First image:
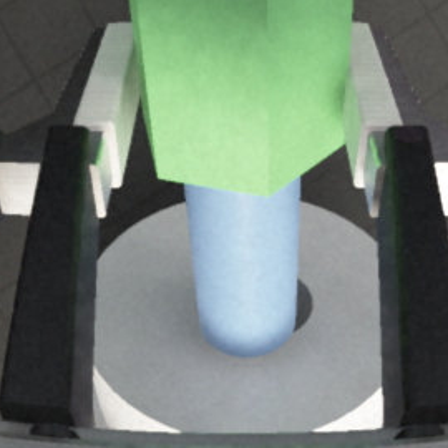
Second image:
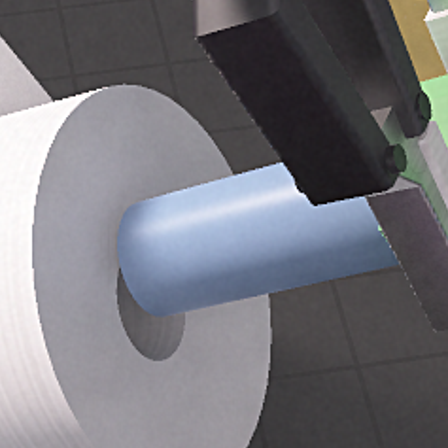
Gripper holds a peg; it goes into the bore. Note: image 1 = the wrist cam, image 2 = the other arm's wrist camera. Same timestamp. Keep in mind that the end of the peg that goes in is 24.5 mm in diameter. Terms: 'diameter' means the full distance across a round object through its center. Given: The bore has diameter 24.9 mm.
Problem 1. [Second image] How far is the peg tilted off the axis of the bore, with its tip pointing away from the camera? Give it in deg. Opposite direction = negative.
-0.6

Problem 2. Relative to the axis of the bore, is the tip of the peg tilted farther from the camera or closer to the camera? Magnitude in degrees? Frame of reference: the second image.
0.6° closer

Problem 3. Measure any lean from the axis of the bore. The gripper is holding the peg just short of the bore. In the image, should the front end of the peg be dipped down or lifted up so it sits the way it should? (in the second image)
up

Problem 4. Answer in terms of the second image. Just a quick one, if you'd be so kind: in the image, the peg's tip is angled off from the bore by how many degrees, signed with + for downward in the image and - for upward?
+2.4°

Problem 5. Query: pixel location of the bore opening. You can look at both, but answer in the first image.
(265, 302)

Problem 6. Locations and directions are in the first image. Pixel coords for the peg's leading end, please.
(247, 318)

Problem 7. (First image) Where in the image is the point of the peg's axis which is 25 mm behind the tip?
(244, 253)

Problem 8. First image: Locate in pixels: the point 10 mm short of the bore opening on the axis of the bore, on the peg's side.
(266, 276)

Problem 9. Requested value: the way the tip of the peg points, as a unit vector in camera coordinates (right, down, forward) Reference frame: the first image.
[0.03, 0.86, 0.51]

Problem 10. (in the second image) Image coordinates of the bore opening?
(152, 302)

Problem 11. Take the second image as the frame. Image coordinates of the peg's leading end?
(152, 259)

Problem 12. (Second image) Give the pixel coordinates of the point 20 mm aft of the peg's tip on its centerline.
(233, 239)

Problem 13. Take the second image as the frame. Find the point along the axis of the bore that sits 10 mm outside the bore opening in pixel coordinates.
(191, 294)

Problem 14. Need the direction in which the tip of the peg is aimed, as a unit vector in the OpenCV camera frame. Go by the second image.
[-0.80, 0.17, 0.58]

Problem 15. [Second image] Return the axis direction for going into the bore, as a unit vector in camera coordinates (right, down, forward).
[-0.80, 0.13, 0.59]

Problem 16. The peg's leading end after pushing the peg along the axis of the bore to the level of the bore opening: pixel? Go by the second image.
(145, 260)

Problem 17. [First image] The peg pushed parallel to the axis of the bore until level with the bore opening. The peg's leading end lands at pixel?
(247, 323)

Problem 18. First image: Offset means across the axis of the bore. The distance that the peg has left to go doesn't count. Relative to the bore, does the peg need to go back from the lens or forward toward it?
Back from the lens, 7 mm.

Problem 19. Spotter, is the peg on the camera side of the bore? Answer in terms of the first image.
Yes
